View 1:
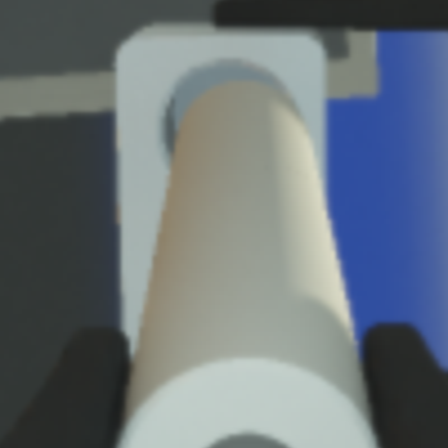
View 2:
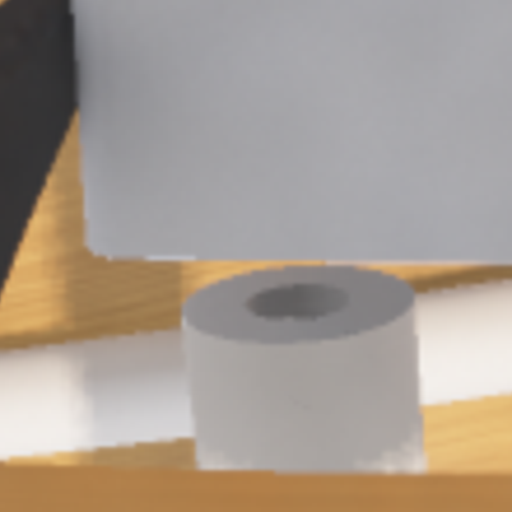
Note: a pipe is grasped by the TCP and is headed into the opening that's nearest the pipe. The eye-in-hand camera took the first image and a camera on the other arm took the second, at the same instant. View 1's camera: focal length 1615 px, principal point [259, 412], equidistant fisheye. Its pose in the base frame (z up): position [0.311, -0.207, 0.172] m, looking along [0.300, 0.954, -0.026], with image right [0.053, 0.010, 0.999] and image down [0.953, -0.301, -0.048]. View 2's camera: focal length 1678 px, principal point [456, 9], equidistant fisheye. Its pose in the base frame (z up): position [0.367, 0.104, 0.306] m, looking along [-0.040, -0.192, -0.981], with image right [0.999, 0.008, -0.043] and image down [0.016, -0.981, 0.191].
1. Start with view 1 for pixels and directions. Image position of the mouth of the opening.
[228, 130]

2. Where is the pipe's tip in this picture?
[243, 146]

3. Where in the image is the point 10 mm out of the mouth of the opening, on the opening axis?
[226, 139]

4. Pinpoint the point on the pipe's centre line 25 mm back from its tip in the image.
[243, 179]

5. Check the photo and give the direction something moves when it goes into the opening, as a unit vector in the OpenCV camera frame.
[0.02, -0.31, 0.95]

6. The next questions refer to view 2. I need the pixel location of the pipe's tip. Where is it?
[298, 301]

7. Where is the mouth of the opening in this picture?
[284, 200]

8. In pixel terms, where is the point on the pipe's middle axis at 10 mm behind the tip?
[306, 402]

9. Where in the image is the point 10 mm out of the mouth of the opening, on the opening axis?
[287, 302]

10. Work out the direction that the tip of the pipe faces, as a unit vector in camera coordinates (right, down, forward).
[-0.05, -0.98, -0.17]

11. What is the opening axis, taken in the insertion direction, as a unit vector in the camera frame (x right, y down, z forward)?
[0.00, -0.98, -0.20]

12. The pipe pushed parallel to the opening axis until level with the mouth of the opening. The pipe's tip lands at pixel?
[295, 210]

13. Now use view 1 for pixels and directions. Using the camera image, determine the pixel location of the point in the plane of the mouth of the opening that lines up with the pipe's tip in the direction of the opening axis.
[244, 138]

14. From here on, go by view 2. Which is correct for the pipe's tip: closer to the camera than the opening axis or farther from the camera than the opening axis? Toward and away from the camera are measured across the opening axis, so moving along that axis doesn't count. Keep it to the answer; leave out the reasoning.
closer

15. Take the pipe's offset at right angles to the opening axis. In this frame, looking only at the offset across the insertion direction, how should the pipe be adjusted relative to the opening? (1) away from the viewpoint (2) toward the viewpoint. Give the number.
1

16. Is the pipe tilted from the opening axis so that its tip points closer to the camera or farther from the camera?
farther

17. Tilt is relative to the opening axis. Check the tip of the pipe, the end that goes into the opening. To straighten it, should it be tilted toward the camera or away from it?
Toward the camera

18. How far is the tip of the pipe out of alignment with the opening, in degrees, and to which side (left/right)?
2 degrees, left

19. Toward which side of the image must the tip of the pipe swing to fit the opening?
Right
